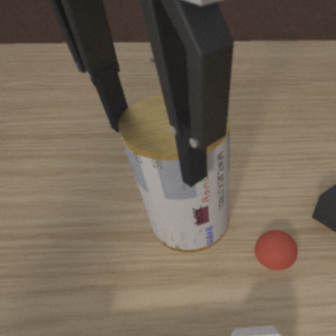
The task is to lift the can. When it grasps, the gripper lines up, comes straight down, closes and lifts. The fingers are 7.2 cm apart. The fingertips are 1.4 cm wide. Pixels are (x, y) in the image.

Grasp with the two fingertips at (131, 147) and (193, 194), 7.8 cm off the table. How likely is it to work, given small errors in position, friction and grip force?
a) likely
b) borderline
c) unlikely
b
